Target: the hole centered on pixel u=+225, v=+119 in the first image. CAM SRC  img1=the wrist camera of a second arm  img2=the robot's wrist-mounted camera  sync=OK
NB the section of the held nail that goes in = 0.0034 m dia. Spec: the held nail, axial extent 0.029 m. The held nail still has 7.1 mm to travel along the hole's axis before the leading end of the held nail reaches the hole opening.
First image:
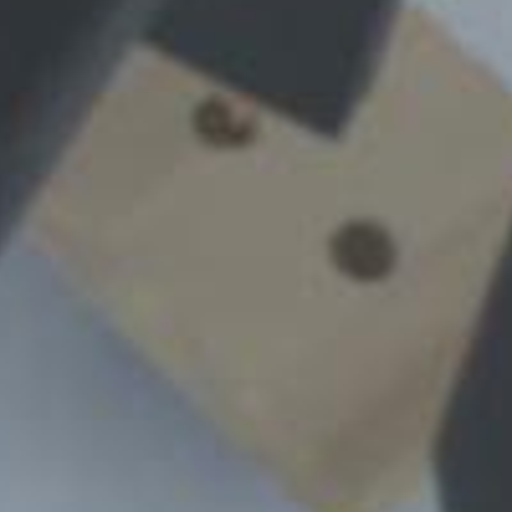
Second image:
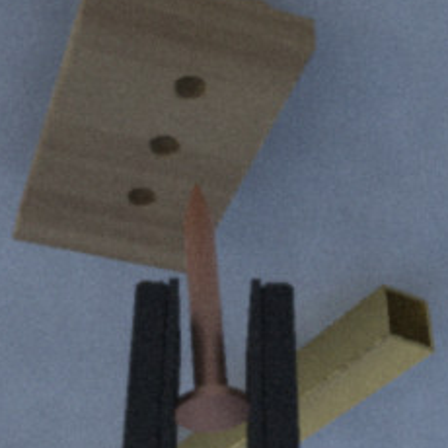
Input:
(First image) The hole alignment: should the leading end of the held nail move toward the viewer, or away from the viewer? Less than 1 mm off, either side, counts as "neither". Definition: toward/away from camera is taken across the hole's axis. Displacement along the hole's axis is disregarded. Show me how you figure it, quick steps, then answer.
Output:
The first image: leading end at (238, 121), hole at (225, 119)
The second image: leading end at (196, 184), hole at (164, 147)
Let g be the gap along the axis, d the offset away from the first image's camera, and s the offset to the right in the first image
s ≈ 0.7 mm
In the first image it looks 0.1 mm out along the axis: 0.53 g + 0.85 d = 0.1
In the second image it looks 4.0 mm out along the axis: 0.74 g + 0.2 d - 0.64 s = 4.0
Solving: g = 7.2 mm, d = -4.4 mm
Answer: away
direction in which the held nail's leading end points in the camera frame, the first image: [-0.03, 0.51, 0.86]
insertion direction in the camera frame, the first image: [-0.05, 0.58, 0.81]
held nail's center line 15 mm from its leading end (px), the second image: (203, 290)
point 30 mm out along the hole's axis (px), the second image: (149, 366)
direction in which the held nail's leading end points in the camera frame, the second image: [-0.10, -0.74, 0.66]
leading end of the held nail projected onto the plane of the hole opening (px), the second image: (198, 138)
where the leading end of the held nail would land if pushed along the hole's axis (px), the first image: (219, 188)
